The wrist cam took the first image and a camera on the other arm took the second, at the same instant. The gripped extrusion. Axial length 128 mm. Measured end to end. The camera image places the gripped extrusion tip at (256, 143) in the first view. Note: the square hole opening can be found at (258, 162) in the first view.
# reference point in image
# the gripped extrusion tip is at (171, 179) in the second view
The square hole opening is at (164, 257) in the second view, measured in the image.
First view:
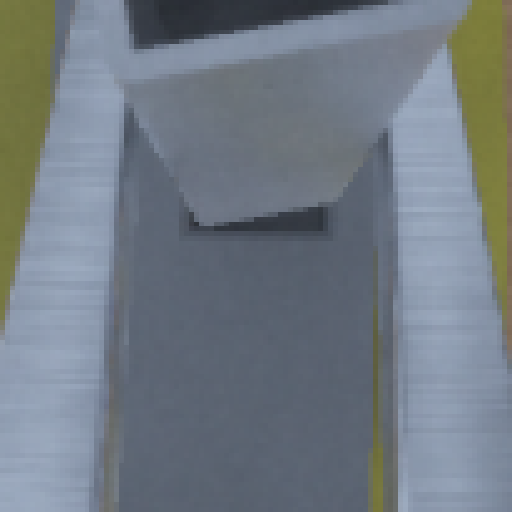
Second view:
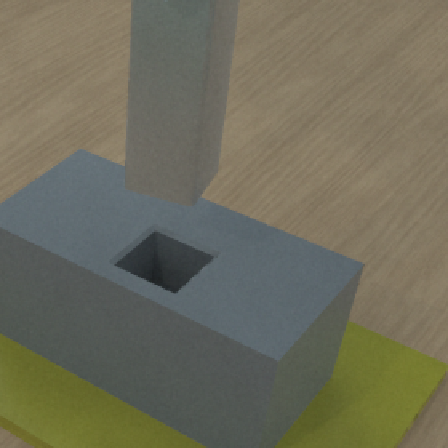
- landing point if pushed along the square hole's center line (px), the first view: (256, 163)
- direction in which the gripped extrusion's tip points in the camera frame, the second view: [0.01, 0.70, 0.72]
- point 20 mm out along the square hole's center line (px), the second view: (169, 199)
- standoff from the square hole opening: 26.2 mm
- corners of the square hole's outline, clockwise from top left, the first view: (190, 94), (326, 95), (326, 230), (188, 229)
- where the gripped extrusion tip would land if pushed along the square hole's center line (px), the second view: (165, 256)
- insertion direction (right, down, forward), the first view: [0.09, 0.19, 0.98]
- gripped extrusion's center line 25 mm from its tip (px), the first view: (256, 120)
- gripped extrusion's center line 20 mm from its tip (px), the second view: (177, 110)
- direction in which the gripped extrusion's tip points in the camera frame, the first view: [0.09, 0.19, 0.98]
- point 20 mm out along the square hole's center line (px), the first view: (258, 147)
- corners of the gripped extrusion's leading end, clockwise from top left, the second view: (151, 152), (219, 169), (192, 207), (122, 188)
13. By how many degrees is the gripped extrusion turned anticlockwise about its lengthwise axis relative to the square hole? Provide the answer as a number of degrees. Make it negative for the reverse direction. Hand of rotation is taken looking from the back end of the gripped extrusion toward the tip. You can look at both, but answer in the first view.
11.4
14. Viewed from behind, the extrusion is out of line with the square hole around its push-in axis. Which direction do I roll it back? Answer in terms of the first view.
Clockwise
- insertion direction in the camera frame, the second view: [0.01, 0.70, 0.72]
